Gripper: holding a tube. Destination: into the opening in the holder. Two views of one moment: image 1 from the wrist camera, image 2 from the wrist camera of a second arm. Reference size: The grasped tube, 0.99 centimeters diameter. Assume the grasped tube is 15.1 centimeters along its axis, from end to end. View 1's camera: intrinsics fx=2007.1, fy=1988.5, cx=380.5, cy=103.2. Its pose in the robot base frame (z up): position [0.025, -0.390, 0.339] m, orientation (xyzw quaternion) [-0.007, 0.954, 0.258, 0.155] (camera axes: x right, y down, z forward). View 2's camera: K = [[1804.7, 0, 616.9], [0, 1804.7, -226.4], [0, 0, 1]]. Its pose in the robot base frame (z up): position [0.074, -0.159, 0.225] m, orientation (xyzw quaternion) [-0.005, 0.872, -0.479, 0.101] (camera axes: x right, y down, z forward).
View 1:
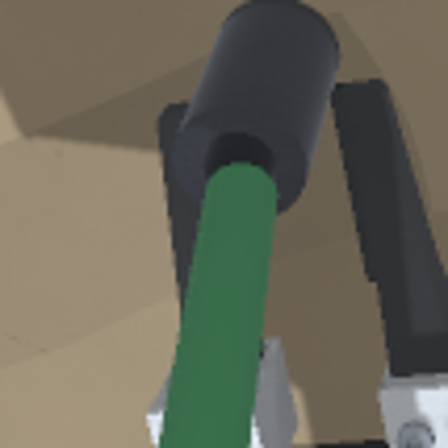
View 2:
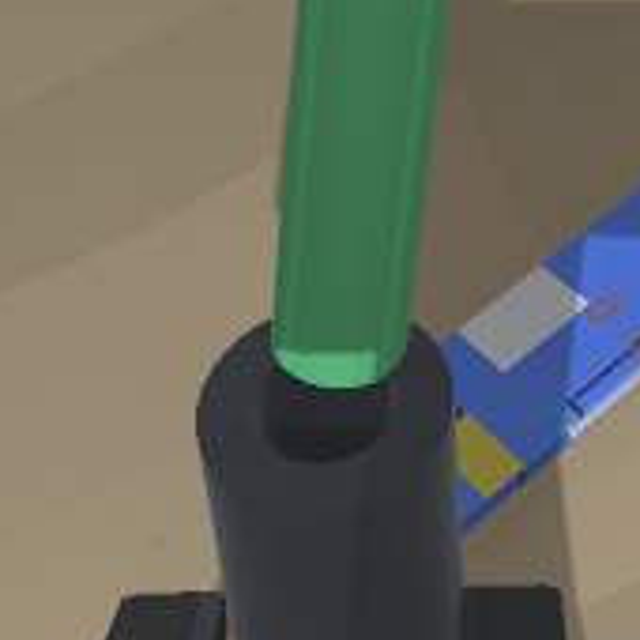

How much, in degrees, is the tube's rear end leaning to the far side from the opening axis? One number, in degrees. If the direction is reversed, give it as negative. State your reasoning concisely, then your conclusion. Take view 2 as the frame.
Tip at (339, 335)
20 mm back along its center line: (361, 118)
If it were straight, that would be at (317, 135)
The difference has a component of 13.0 px to the far side
At about 10.38 px/mm, that's 13.0 / 10.38 = 1.3 mm
Its rear end leans asin(1.3 / 20) = 4° that way, so its tip points to the near side
Answer: 4
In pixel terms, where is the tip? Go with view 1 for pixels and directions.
(241, 195)
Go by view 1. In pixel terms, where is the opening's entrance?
(239, 164)
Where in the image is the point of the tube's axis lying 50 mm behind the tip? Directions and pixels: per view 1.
(212, 387)
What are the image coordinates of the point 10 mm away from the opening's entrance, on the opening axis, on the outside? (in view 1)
(226, 202)
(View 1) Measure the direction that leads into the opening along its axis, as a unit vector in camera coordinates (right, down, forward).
[0.12, -0.50, 0.86]
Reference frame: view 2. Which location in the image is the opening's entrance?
(325, 402)
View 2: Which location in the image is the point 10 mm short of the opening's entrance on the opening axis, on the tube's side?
(315, 312)
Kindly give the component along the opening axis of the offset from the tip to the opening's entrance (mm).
7.9 mm
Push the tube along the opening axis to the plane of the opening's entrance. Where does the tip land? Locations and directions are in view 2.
(347, 406)
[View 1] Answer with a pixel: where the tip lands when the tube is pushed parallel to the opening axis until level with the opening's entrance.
(251, 165)
